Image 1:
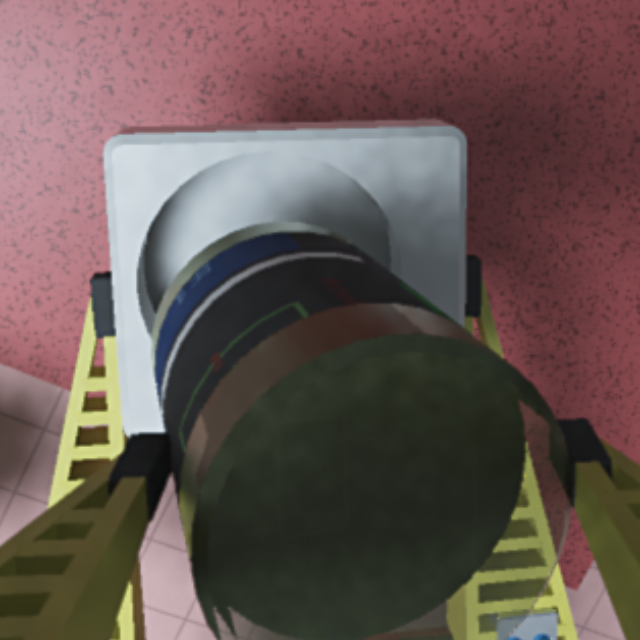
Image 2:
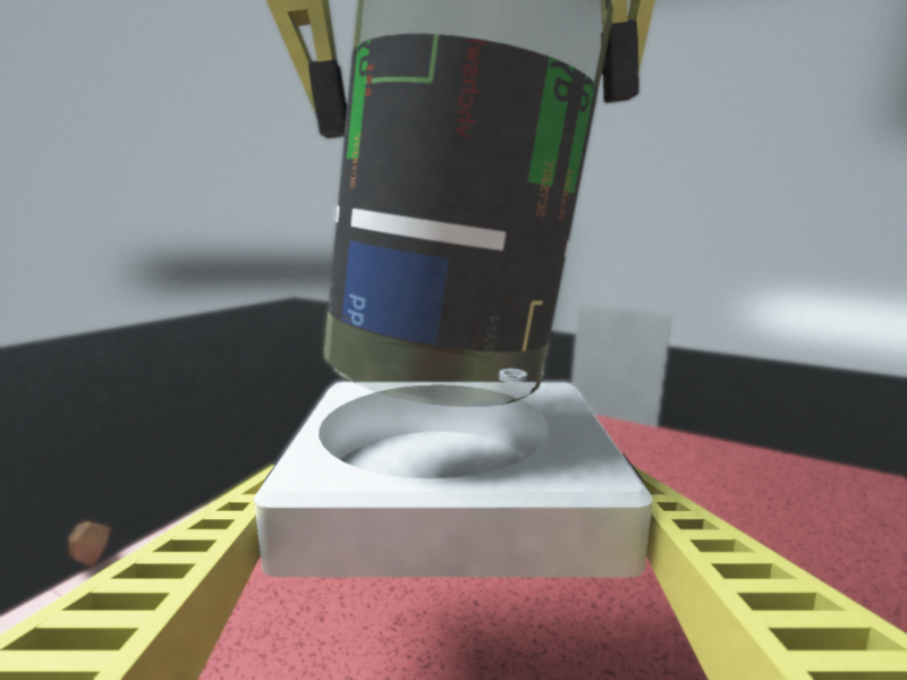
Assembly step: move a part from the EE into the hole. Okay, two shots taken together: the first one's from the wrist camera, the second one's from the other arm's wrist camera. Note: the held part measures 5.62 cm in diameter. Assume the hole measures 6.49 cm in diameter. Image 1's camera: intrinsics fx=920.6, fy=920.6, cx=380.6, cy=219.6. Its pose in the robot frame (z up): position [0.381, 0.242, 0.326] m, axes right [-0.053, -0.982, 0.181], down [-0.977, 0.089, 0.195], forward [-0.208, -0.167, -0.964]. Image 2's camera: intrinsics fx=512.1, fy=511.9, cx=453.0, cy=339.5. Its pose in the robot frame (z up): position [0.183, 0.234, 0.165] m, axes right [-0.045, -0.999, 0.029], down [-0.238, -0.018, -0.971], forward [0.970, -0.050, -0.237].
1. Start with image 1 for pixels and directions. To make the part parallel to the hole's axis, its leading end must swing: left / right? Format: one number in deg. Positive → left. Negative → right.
-8

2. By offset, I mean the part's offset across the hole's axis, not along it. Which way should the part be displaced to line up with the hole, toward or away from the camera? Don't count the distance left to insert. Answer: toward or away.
toward

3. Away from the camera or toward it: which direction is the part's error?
Away from the camera.

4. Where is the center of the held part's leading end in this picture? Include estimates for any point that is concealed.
(277, 340)

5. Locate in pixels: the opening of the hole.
(272, 282)

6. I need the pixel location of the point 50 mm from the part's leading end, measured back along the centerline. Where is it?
(330, 426)

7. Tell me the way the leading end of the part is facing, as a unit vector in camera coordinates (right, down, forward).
[-0.30, -0.18, 0.94]

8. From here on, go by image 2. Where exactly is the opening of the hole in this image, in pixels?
(434, 421)

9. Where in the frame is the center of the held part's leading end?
(433, 369)

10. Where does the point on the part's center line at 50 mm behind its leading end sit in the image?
(461, 171)

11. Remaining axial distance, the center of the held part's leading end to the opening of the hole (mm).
18.5 mm

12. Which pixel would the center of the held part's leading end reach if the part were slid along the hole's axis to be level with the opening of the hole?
(433, 434)

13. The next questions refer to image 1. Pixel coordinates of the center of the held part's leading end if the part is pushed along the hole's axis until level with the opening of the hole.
(273, 316)
